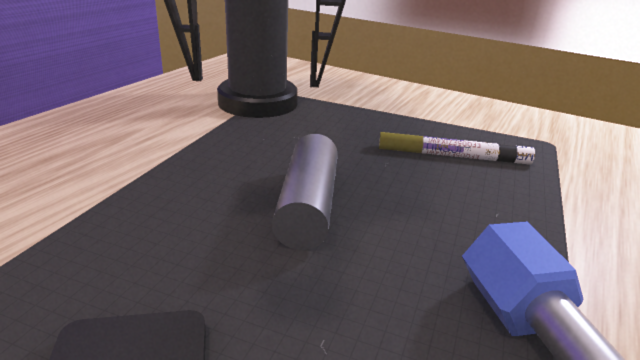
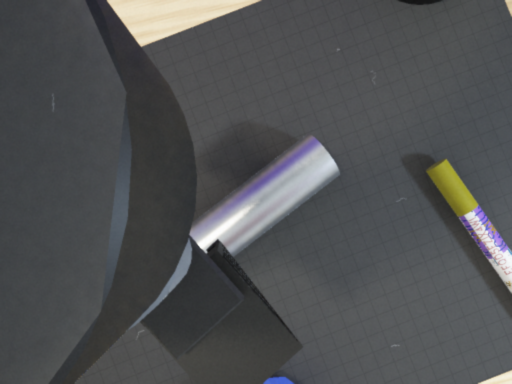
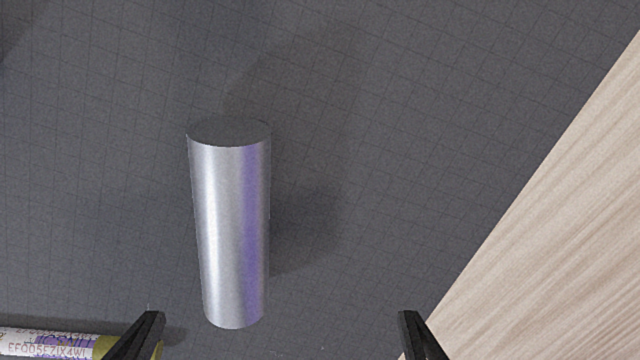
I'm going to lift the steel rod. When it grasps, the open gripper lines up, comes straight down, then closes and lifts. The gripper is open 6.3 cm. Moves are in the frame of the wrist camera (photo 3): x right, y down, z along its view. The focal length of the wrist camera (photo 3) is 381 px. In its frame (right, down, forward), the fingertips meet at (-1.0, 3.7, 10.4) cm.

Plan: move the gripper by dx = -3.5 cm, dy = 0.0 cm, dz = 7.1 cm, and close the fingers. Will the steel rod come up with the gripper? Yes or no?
No

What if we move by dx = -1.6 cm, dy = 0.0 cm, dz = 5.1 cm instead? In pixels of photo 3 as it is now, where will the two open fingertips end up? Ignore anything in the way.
(176, 270) and (331, 270)

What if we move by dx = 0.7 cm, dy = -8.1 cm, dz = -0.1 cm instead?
(191, 15) and (425, 15)
